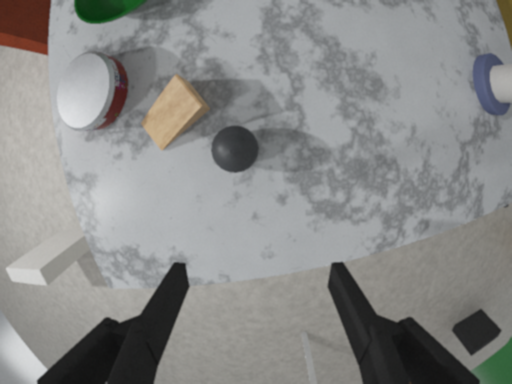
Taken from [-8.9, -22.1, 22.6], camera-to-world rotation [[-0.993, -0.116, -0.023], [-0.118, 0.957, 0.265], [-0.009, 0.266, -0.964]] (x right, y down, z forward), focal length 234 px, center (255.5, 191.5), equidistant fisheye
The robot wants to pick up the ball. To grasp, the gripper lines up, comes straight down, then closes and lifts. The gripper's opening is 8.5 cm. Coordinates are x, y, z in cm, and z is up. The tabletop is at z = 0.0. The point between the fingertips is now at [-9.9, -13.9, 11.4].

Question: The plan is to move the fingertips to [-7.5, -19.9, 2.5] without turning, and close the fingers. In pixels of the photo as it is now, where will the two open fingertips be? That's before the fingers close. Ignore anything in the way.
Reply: [191, 154] and [288, 153]

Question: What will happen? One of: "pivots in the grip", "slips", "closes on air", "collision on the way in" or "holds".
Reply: holds

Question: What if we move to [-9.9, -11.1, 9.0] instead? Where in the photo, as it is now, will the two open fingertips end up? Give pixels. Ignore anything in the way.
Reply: [196, 287] and [311, 287]

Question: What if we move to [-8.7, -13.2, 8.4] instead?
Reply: [183, 257] and [301, 258]

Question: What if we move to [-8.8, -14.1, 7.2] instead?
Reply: [189, 239] and [302, 239]

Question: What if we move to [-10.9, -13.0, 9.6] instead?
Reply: [209, 273] and [333, 272]
